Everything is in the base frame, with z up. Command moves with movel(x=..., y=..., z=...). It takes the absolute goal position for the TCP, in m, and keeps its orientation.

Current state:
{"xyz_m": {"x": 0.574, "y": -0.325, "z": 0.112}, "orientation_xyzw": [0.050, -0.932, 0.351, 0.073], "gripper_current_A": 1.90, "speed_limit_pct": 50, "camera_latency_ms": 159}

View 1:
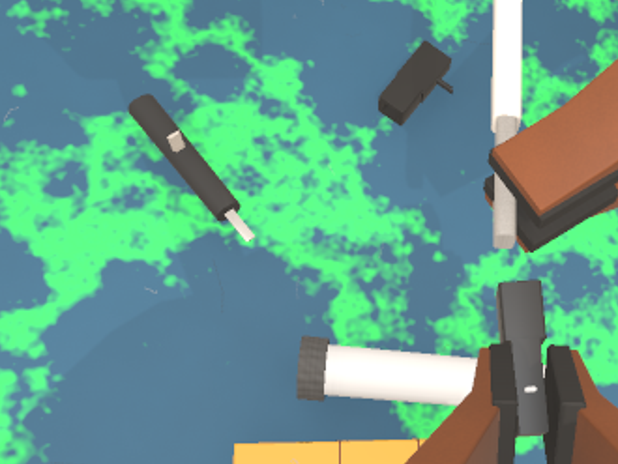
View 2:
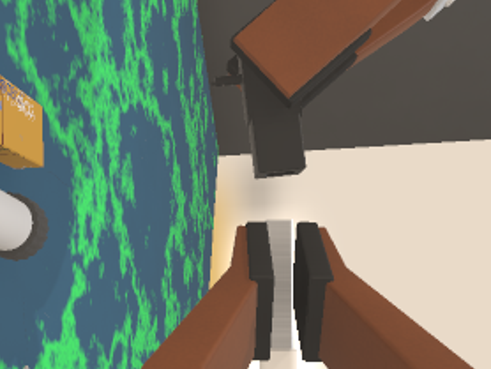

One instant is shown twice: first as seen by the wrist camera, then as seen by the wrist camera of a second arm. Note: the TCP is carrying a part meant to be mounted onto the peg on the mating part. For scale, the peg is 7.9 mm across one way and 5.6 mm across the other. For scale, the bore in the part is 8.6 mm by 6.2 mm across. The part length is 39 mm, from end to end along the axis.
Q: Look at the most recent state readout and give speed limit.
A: 50%
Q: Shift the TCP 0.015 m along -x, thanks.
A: movel(x=0.559, y=-0.325, z=0.112)
